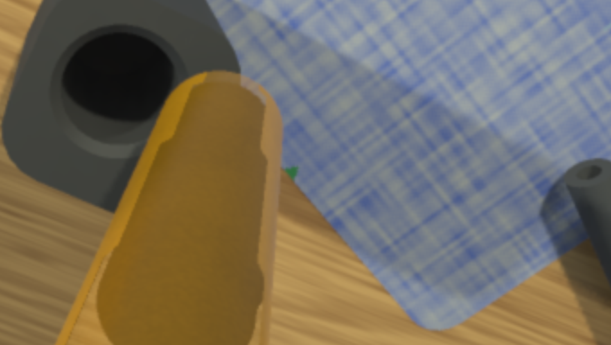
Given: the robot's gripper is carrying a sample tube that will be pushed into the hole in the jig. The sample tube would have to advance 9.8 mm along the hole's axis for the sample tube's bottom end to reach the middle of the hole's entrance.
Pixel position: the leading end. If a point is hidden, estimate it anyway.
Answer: (221, 128)
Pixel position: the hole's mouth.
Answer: (119, 93)
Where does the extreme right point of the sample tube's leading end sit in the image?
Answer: (275, 118)
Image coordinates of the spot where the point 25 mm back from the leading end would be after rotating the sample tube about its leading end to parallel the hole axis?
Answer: (242, 183)
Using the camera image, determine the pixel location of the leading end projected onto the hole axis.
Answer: (121, 110)
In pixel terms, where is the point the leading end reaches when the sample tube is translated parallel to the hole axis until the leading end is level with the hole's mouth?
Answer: (214, 110)
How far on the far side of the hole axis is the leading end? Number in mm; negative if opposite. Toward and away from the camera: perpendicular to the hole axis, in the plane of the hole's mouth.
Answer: 7.9
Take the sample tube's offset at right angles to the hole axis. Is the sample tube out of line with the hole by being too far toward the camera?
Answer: No
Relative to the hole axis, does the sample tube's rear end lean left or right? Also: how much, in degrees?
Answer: 12° left
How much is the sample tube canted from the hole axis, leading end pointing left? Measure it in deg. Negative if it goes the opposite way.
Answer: -12
